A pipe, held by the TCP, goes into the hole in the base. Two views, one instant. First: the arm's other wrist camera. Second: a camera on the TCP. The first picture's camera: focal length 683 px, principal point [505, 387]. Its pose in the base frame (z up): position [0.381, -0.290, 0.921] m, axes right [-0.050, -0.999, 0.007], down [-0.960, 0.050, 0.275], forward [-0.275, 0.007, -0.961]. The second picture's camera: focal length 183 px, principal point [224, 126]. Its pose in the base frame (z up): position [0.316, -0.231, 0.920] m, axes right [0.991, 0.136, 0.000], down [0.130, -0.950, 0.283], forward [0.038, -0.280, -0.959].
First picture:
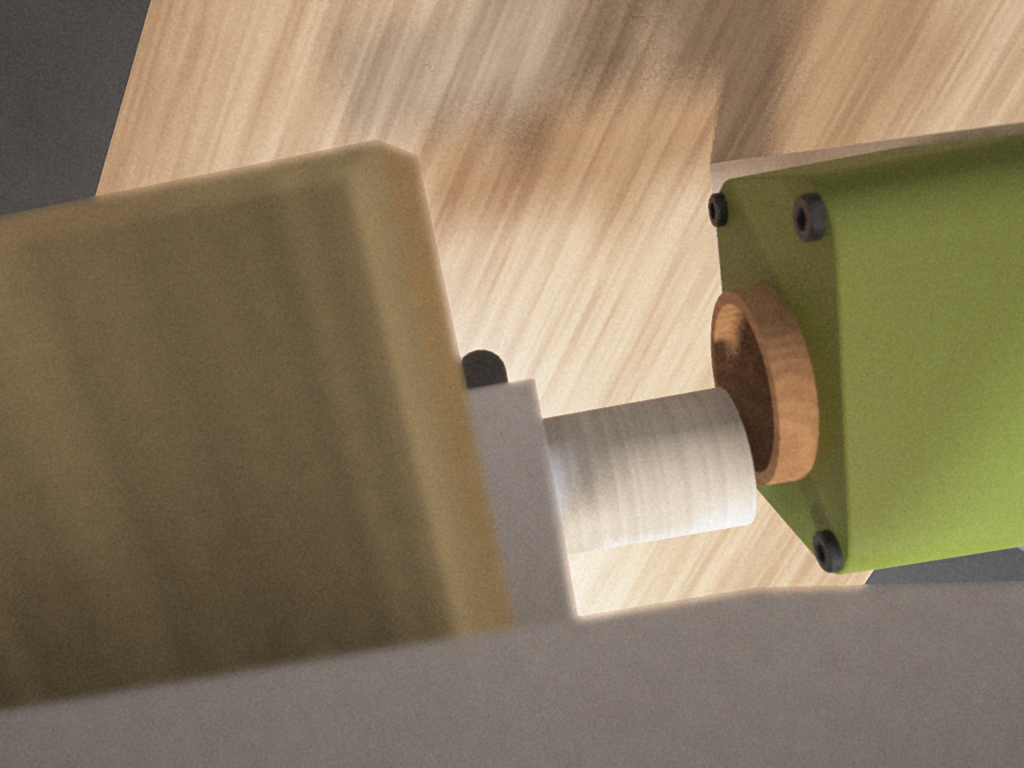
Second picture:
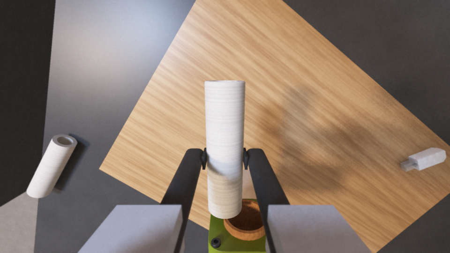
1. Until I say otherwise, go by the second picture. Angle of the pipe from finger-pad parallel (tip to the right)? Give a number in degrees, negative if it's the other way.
0
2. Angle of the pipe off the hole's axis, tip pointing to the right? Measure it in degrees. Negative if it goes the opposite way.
1
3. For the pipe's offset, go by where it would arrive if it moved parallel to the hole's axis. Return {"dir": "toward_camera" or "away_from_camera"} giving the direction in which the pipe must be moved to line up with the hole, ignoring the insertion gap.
{"dir": "toward_camera"}
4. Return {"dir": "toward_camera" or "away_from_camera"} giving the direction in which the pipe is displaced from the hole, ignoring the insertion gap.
{"dir": "away_from_camera"}
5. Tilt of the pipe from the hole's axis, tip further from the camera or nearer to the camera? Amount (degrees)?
0°
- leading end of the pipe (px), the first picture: [731, 455]
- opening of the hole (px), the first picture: [740, 388]
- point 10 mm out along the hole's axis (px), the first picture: [683, 398]
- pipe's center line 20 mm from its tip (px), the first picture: [627, 472]
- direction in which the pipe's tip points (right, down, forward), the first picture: [0.98, -0.18, -0.05]
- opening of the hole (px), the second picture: [246, 214]
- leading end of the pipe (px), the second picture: [225, 206]
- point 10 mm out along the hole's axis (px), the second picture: [246, 203]
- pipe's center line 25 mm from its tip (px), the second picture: [225, 178]
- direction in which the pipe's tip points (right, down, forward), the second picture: [0.00, 0.96, 0.28]
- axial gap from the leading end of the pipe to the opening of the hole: 0.3 mm
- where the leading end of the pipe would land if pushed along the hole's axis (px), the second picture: [224, 206]
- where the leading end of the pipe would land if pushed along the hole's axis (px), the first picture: [732, 454]
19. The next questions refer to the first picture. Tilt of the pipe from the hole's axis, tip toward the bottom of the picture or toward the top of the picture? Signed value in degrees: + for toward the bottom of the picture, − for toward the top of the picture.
0
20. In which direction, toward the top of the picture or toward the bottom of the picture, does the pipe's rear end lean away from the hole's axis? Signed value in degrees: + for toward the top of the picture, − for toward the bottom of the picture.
0
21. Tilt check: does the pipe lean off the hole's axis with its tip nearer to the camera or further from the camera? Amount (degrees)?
nearer, 1°
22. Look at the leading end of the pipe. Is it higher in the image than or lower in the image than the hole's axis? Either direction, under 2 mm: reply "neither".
lower
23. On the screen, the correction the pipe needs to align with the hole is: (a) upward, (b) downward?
(a) upward
